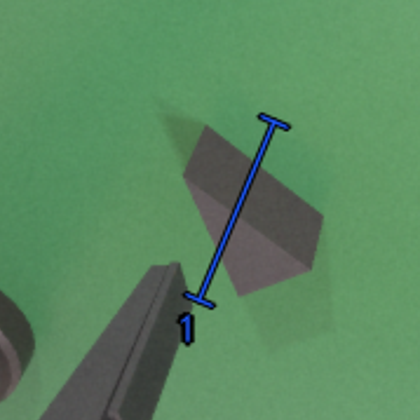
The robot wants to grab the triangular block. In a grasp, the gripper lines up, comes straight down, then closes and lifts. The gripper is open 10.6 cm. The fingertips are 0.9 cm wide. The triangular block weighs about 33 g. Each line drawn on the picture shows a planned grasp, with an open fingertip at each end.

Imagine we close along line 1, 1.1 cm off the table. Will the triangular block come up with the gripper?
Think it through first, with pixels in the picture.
Open fingertips: (199, 300) and (274, 121)
Way in: clear.
The fingers overlap it by 2.3 cm from their tips.
Width at the pads: 2.6 cm
Once gripped, the pads press on it about 15° from head-on.
Weight: about 33 g
Center of mass: (254, 222), 0.8 cm horizontally from the middle of where it's gripped
The pads can hold that.
Answer: Yes
